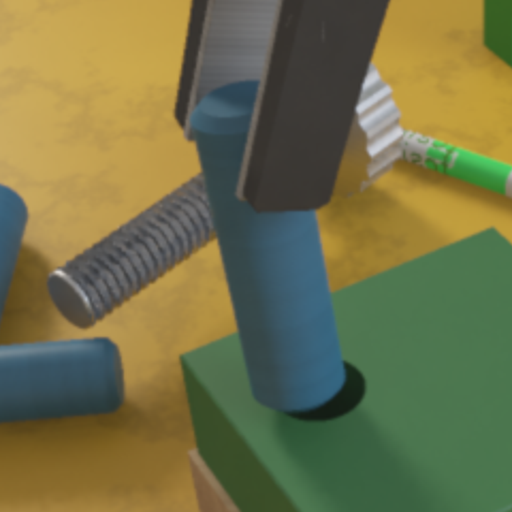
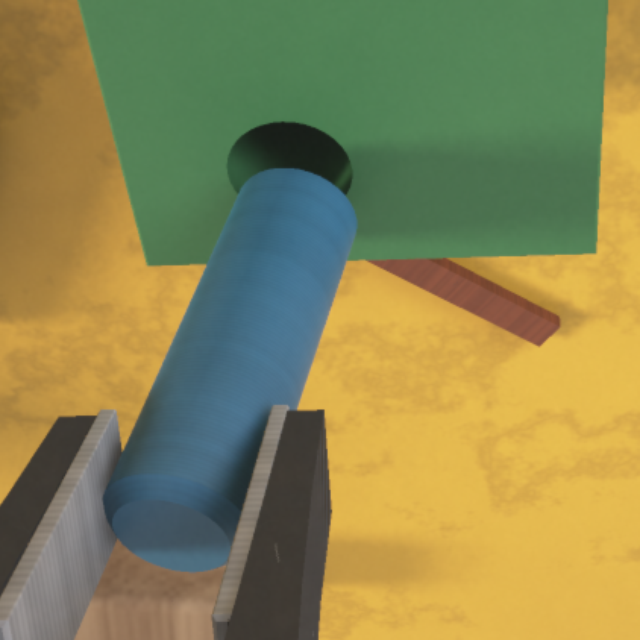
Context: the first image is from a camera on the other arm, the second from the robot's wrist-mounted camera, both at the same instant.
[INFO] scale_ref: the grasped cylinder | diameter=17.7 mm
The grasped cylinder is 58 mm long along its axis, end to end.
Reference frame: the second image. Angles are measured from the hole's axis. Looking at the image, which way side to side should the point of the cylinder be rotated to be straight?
Left

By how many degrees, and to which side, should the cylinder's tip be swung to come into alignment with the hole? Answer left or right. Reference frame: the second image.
9 degrees, left

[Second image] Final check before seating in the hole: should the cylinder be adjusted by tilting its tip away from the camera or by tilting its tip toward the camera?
It should be adjusted by tilting its tip 2° away from the camera.

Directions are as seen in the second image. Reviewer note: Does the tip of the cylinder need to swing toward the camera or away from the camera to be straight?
The tip needs to swing 2° away from the camera.

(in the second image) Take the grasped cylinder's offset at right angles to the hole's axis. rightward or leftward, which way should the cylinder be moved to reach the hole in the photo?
leftward

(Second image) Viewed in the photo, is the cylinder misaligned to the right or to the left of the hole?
Right

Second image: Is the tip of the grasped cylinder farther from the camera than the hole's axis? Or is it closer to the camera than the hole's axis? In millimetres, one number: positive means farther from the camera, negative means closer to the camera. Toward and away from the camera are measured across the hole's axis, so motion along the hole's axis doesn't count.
4.1

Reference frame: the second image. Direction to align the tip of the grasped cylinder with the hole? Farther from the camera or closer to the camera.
Closer
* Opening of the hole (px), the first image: [318, 388]
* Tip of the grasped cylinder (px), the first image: [299, 391]
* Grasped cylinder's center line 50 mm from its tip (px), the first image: [249, 143]
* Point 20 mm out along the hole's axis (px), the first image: [310, 306]
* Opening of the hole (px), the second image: [289, 171]
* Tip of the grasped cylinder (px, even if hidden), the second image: [300, 206]
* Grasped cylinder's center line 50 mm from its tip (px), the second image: [193, 480]
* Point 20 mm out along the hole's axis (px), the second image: [275, 265]
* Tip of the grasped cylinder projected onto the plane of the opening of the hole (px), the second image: [302, 195]
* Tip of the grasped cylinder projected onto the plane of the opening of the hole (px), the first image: [301, 401]

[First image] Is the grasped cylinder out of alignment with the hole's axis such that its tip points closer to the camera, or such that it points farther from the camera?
Closer

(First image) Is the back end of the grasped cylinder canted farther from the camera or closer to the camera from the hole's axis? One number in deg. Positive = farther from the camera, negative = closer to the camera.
9
